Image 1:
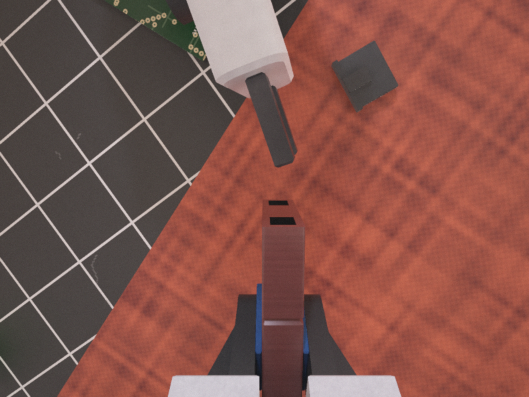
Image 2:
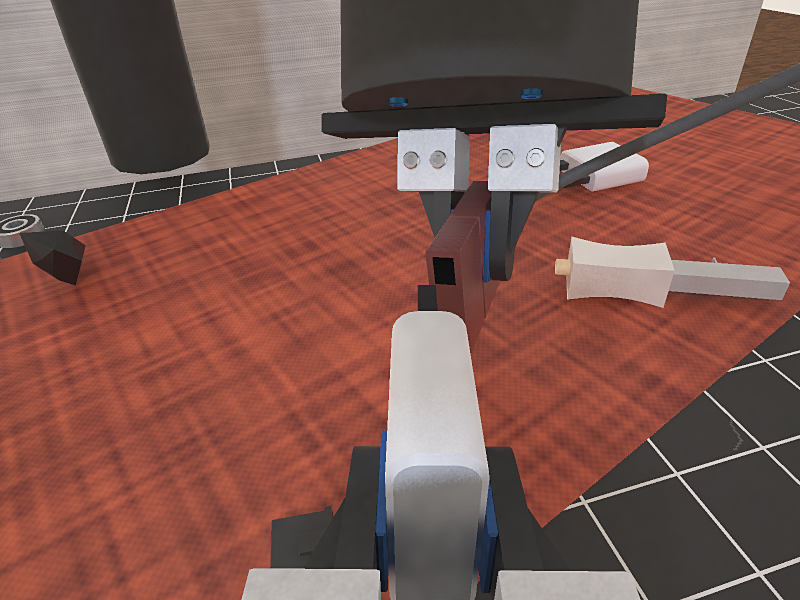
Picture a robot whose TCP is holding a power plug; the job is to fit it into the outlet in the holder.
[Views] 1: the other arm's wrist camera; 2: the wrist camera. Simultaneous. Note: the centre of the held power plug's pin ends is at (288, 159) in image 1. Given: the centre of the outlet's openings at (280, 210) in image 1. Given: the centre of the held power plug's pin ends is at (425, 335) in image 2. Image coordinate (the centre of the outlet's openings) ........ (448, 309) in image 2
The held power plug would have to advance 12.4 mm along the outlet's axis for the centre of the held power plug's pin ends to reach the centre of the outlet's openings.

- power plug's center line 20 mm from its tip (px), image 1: (260, 75)
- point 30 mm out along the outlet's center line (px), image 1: (281, 81)
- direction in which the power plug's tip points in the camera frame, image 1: [0.33, 0.93, 0.15]
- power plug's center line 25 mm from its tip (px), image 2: (428, 409)
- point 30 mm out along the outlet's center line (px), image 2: (408, 386)
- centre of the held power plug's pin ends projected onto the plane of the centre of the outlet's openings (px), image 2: (440, 307)
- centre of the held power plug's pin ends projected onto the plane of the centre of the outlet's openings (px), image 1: (288, 210)
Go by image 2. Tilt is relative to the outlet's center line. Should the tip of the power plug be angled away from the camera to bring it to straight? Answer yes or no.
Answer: no
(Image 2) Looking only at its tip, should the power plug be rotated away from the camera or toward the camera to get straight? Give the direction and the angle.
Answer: Toward the camera, 9°
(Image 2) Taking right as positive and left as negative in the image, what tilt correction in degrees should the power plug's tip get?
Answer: 17°
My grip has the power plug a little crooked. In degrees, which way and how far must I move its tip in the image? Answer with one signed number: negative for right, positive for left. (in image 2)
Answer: -17°
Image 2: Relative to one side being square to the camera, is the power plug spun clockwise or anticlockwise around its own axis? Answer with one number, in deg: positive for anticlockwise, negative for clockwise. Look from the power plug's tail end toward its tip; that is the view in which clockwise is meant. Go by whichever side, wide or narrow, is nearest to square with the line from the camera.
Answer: -3
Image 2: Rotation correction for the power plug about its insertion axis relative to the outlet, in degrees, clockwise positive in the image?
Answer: -7
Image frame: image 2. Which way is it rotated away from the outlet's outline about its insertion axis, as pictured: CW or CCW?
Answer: CW
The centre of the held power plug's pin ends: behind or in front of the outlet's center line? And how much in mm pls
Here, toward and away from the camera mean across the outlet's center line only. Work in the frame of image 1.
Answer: 0 mm
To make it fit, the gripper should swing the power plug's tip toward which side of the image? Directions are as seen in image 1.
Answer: Left
